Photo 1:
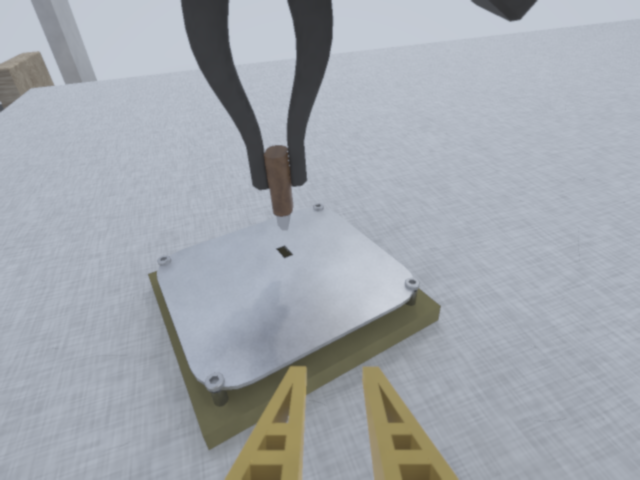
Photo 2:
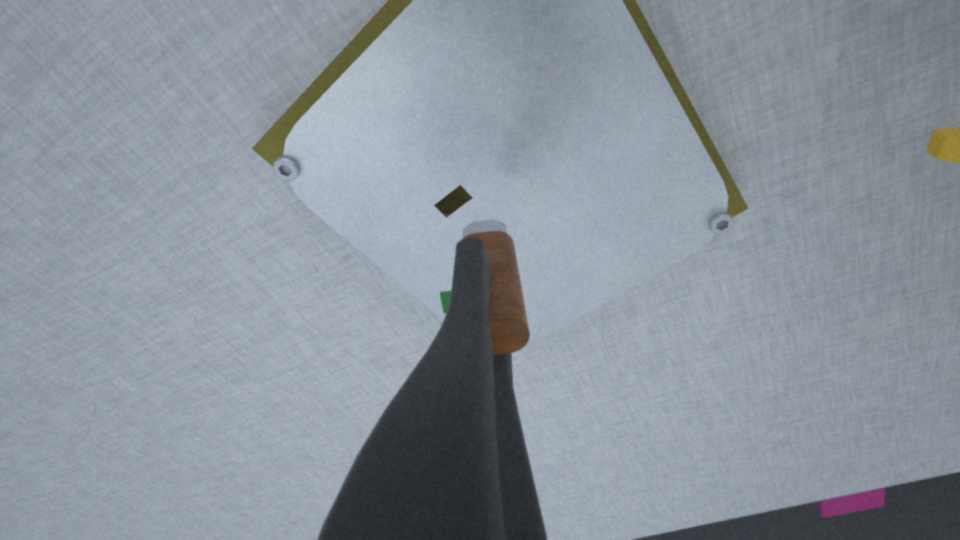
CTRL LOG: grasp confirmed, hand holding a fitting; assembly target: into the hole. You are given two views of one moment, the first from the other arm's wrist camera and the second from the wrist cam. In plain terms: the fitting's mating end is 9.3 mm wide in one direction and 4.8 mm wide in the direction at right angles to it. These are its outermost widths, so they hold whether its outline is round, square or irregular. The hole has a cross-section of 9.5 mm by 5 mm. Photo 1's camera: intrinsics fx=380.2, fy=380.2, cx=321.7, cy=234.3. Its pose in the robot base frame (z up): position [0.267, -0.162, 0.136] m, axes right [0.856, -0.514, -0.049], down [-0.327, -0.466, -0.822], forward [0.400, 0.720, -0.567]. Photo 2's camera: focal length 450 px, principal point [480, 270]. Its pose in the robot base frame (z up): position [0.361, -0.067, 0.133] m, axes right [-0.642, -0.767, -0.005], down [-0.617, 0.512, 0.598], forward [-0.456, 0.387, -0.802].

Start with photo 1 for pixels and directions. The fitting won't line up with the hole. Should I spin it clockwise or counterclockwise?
Spin it 34° counterclockwise.
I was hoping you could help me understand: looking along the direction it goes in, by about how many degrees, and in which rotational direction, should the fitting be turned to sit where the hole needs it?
34° counterclockwise
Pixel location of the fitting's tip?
[285, 227]
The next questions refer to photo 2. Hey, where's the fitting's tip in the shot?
[484, 225]
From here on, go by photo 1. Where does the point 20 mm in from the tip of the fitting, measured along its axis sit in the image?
[280, 186]
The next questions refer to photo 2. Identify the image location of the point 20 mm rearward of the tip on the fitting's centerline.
[488, 279]
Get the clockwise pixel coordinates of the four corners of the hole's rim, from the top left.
[433, 205], [460, 184], [473, 197], [446, 218]
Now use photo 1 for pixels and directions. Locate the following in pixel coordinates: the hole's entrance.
[284, 251]
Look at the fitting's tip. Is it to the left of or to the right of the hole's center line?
Right
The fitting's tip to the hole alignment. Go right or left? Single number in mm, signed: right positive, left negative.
-1.9
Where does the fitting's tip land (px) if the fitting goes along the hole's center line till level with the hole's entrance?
[290, 262]
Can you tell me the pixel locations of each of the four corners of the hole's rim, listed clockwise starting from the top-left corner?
[275, 248], [284, 245], [293, 254], [284, 258]
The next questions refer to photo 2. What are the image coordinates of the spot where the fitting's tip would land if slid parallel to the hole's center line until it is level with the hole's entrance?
[484, 185]
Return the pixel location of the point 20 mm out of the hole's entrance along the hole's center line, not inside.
[448, 243]
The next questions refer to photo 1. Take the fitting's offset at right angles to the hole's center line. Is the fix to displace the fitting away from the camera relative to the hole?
Yes
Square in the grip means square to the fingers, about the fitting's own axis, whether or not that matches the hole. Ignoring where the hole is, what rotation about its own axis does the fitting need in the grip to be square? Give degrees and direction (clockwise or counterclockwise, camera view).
10° counterclockwise
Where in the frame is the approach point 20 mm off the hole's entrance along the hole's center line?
[279, 216]
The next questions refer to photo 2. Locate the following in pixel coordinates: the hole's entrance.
[453, 201]
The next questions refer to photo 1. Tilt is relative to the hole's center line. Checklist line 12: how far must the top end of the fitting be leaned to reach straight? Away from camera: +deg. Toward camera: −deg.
2°
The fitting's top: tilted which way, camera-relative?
Toward the camera.
